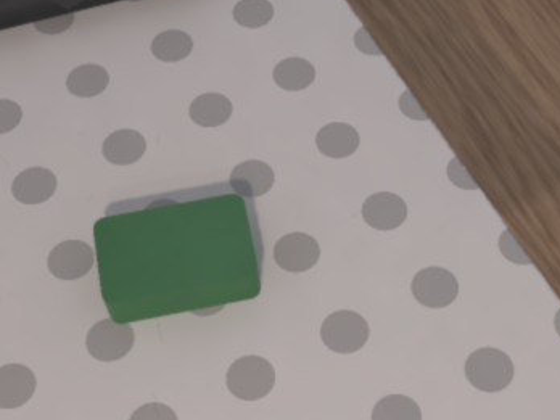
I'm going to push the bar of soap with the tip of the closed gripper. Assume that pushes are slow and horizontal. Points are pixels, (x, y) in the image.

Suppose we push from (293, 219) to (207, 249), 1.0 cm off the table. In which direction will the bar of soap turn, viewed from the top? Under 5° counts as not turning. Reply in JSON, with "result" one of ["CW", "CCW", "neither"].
{"result": "neither"}
